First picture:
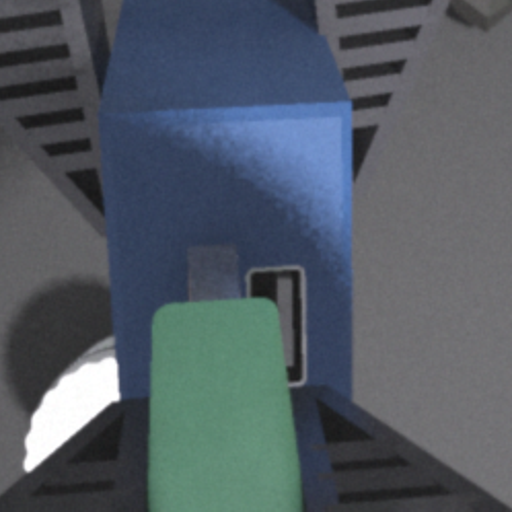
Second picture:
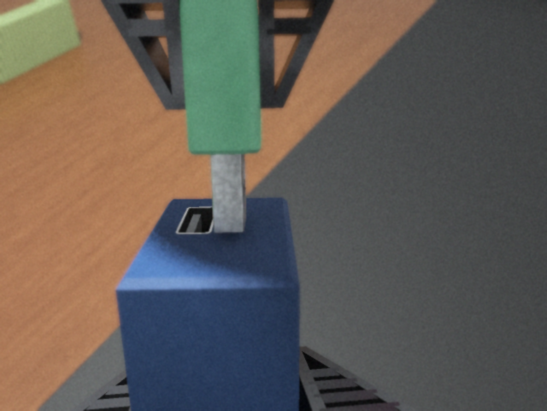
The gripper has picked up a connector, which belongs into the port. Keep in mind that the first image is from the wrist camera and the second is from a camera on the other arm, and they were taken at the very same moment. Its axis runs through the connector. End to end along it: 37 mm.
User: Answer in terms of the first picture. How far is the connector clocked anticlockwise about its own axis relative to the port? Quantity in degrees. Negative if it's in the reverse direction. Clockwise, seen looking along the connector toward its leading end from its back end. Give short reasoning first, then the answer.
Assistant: Across its leading end, its midline runs from [190, 299] to [237, 296]
Matched to the port, that would run from [190, 299] to [237, 296]
So it's rolled about 0°
Answer: 0
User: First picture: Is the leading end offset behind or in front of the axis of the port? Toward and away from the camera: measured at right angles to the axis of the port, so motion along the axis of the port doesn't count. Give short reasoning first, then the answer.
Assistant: The first picture: leading end at [213, 298], port at [276, 327]
The second picture: leading end at [231, 223], port at [198, 219]
Let g be the gap along the axis, d the offset away from the first picture's camera, and s the offset to the right in the first picture
s ≈ -5.7 mm
In the first picture it looks -3.6 mm out along the axis: 0.52 g + 0.85 d + 0.04 s = -3.6
In the second picture it looks -1.0 mm out along the axis: 0.94 g + 0.34 d + 0.04 s = -1.0
Solving: g = 0.8 mm, d = -4.4 mm
Answer: In front
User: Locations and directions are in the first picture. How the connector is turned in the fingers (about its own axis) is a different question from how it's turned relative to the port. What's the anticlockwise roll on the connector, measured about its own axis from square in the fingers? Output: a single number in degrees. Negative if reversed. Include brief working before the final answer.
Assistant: Across its leading end, its midline runs from [190, 299] to [237, 296]
Square in the fingers, that would run from [190, 299] to [237, 296]
So it's rolled about 0°
Answer: 0
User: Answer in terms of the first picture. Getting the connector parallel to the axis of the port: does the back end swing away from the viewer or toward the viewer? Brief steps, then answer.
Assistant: If it were straight, the connector would be seen about 30° from end-on
It's seen about 35° from end-on
Its back end leans 35 - 30 = 5° away from the viewer, so its leading end points toward the viewer
Answer: Toward
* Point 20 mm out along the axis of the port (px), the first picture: [294, 460]
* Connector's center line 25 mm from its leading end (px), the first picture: [224, 496]
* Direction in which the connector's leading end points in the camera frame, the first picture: [-0.12, -0.37, 0.92]
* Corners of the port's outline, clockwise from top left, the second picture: [189, 207], [216, 207], [208, 232], [177, 233]
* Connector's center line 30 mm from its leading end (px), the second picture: [223, 25]
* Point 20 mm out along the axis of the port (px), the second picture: [190, 98]
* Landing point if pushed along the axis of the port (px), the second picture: [231, 227]
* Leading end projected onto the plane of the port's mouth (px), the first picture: [213, 294]
